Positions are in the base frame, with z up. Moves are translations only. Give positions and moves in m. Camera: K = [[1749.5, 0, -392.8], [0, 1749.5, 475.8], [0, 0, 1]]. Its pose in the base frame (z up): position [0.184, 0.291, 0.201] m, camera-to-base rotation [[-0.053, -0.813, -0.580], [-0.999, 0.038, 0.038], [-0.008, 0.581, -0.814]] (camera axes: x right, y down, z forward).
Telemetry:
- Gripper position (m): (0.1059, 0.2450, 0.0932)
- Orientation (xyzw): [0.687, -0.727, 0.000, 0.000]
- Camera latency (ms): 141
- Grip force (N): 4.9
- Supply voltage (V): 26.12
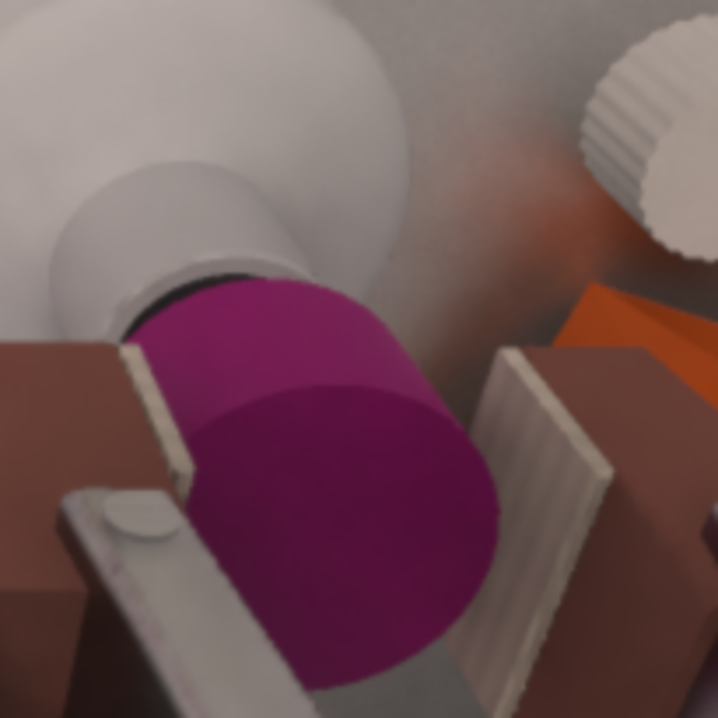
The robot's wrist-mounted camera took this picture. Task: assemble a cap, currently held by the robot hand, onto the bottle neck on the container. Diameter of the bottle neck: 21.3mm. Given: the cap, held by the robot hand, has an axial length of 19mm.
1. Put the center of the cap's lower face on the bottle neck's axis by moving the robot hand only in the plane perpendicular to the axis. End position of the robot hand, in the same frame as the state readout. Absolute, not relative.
(0.1057, 0.2451, 0.0932)
